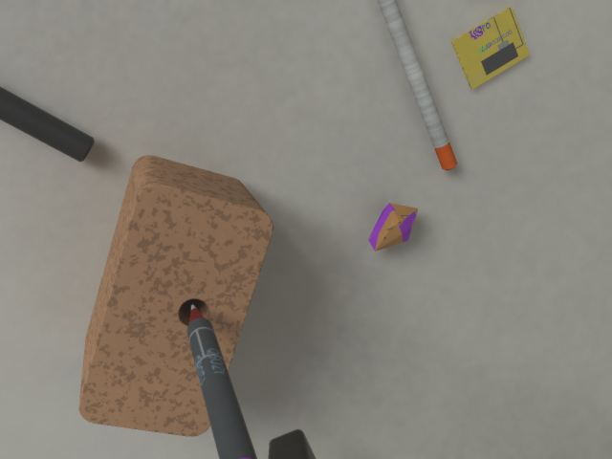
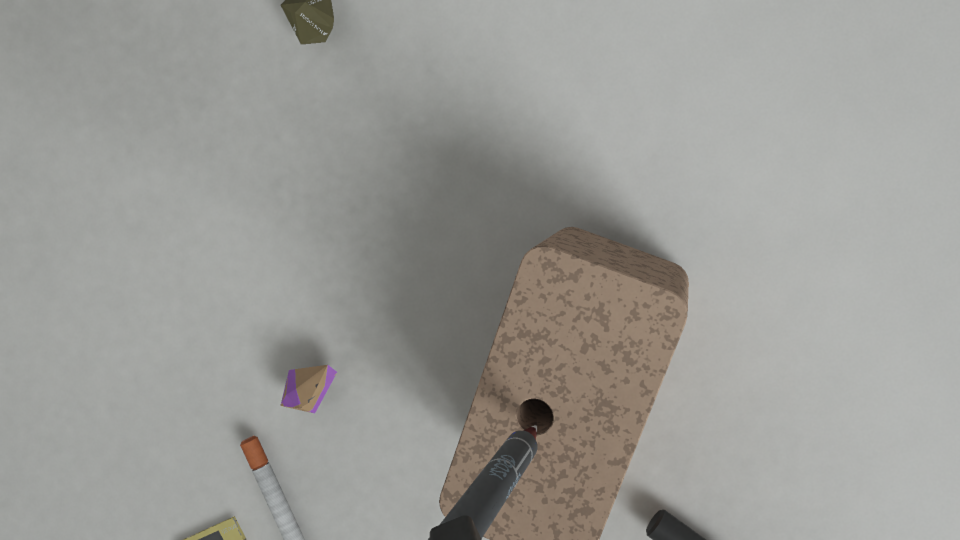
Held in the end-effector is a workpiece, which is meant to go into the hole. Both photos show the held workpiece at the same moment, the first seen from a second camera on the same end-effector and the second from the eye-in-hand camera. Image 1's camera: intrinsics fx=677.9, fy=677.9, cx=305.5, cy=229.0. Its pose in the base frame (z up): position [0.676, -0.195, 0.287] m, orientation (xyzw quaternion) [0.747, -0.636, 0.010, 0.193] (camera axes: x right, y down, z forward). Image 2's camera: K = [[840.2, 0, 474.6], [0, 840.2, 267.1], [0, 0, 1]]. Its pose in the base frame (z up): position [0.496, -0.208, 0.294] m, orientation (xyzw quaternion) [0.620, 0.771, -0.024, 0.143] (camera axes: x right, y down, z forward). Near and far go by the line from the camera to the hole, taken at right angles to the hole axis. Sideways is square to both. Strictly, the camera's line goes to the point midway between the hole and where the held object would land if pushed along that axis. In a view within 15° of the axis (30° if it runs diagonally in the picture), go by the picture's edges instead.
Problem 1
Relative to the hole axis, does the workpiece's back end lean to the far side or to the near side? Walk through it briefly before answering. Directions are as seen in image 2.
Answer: Leading end at (535, 426)
50 mm back along its center line: (494, 484)
If it were straight, that would be at (497, 494)
The difference has a component of 6.4 px to the near side
At about 3.82 px/mm, that's 6.4 / 3.82 = 1.7 mm
Its back end leans asin(1.7 / 50) = 2° that way, so its leading end points to the far side
Final answer: near side
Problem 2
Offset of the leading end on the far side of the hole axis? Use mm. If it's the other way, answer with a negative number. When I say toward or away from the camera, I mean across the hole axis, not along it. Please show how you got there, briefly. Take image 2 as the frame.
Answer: Image 2: leading end at (535, 426), hole at (534, 416)
Image 1: leading end at (192, 305), hole at (194, 313)
Let g be the gap along the axis, d the offset away from image 2's camera, and s the offset to the right in image 2
s ≈ 1.7 mm
In image 2 it looks 2.4 mm out along the axis: 0.36 g + 0.93 d - 0.01 s = 2.4
In image 1 it looks -2.7 mm out along the axis: 0.4 g - 0.71 d - 0.58 s = -2.7
Solving: g = 0.2 mm, d = 2.5 mm
Final answer: 2.5
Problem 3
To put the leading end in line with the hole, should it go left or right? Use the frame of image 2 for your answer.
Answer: left
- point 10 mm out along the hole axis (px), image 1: (197, 324)
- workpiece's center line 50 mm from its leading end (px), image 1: (213, 377)
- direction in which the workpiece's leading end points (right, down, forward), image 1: [-0.28, -0.32, 0.91]
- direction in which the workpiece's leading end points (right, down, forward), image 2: [0.27, -0.09, 0.96]
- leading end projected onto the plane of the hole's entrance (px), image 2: (535, 426)
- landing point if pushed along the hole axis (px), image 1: (192, 305)
